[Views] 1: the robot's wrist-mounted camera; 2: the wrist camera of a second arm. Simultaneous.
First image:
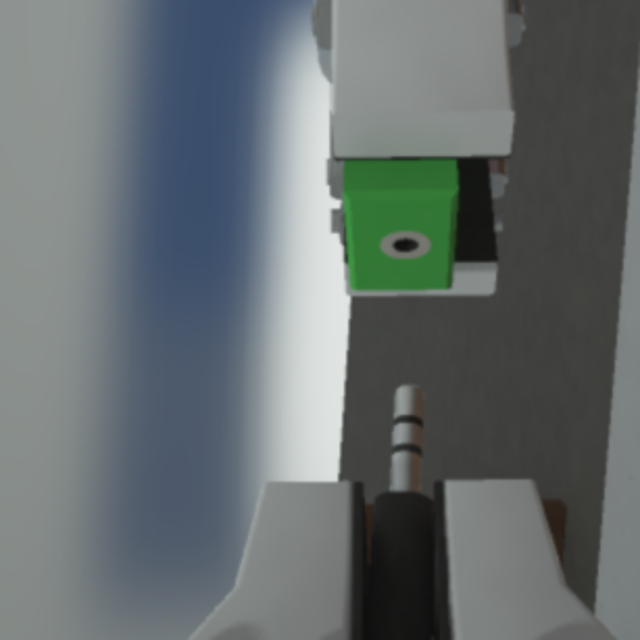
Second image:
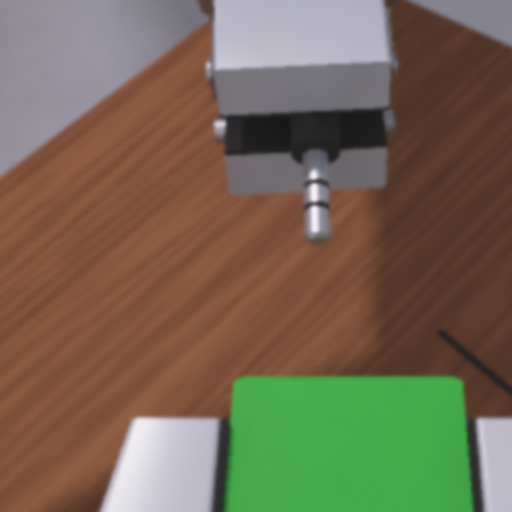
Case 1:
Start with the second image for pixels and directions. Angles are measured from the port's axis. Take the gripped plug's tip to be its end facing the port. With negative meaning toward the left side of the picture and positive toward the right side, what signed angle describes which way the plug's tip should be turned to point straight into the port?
-2°
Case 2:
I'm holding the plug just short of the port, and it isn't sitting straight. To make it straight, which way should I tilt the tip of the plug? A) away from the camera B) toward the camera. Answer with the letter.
B
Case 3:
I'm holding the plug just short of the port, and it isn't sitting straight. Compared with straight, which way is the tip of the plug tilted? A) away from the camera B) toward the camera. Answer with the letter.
A
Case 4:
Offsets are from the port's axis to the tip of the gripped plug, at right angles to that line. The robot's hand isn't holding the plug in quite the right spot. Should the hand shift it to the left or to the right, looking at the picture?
It should shift it to the right.
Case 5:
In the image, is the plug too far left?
Yes
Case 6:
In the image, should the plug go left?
No
